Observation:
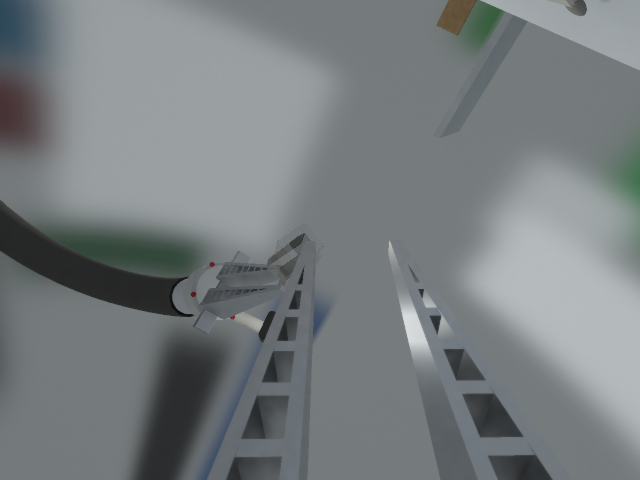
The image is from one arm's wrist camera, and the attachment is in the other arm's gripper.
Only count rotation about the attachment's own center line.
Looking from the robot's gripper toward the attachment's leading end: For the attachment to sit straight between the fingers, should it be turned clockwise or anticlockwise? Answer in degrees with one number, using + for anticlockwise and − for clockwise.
-27
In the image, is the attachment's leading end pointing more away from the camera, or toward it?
toward
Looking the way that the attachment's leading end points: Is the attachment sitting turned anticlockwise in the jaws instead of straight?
yes
